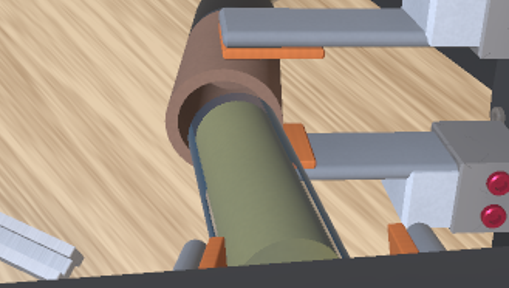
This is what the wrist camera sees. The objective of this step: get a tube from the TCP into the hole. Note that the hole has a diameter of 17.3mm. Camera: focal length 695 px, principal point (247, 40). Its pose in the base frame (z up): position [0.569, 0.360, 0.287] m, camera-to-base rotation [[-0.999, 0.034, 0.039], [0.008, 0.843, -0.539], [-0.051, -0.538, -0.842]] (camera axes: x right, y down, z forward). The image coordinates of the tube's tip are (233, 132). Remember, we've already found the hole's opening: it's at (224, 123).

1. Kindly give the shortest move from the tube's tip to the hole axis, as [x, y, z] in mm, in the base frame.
[2.0, 0.1, -0.2]
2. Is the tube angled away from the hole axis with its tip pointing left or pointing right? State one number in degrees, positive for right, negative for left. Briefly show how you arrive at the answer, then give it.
Tip at (233, 132)
30 mm back along its center line: (268, 228)
If it were straight, that would be at (224, 234)
The difference has a component of 43.1 px right
At about 7.14 px/mm, that's 43.1 / 7.14 = 6.0 mm
Its tail end leans asin(6.0 / 30) = 12° that way, so its tip points left
=> -12
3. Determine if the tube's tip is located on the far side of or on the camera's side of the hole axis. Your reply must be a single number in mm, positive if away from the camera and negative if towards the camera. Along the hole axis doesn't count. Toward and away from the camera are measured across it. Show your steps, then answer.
Tip at (233, 132), hole at (224, 123)
Gap along the axis ≈ 4.2 mm
Pushed straight in, it lands at (234, 122)
Its miss has a component of 2.6 px towards the camera
Scale that way ≈ 4.81 px/mm
Offset = 2.6 / 4.81 = 0.5 mm
=> -0.5
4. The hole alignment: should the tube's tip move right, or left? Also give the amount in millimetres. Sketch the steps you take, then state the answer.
Tip at (233, 132), hole at (224, 123)
Gap along the axis ≈ 4.2 mm
Pushed straight in, it lands at (234, 122)
Its miss has a component of 10.2 px right
Scale that way ≈ 5.38 px/mm
Offset = 10.2 / 5.38 = 1.9 mm
=> 1.9 mm left
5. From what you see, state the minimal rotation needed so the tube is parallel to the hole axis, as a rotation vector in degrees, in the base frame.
[-1, 7, -9]
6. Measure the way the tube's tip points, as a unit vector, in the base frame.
[0.21, -0.77, -0.60]
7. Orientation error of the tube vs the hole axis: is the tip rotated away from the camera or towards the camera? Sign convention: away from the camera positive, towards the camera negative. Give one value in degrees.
3
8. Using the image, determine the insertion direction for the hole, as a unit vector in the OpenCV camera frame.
[0.02, -0.35, 0.94]
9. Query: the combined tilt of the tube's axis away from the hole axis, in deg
12
